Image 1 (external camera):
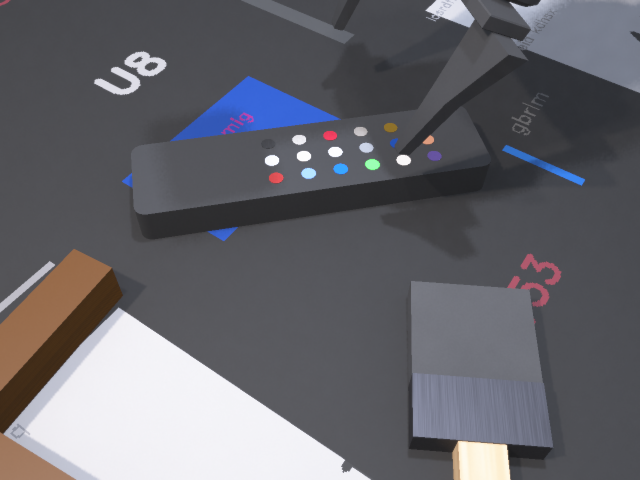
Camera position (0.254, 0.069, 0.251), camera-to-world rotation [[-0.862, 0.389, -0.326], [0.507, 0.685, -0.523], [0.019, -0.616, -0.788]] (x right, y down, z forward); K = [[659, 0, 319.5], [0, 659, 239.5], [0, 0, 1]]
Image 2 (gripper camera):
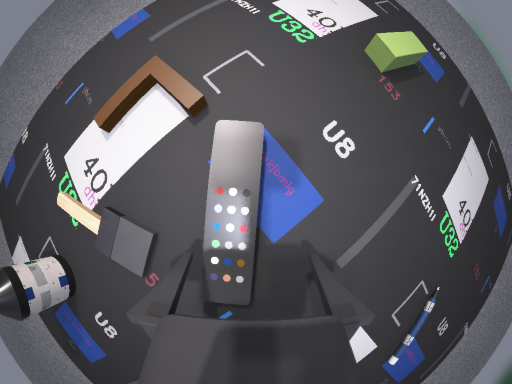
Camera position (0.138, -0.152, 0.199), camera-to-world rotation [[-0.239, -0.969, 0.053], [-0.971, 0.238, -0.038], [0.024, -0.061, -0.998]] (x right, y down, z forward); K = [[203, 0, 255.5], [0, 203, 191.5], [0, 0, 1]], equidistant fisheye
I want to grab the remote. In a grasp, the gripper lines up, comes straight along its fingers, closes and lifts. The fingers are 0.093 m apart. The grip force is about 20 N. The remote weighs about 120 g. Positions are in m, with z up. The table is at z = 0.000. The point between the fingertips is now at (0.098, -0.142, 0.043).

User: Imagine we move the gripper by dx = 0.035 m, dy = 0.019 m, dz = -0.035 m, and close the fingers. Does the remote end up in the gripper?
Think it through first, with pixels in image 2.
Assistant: Open fingertips: (176, 215) and (271, 217)
Their height above the table: 0.008 m
Way in: clear.
The fingers overlap it by 0.013 m from their tips.
Width at the pads: 0.047 m
Once gripped, the pads press on it about 5° from head-on.
Weight: about 120 g
Center of mass: (232, 213)
The pads can hold that.
Answer: Yes
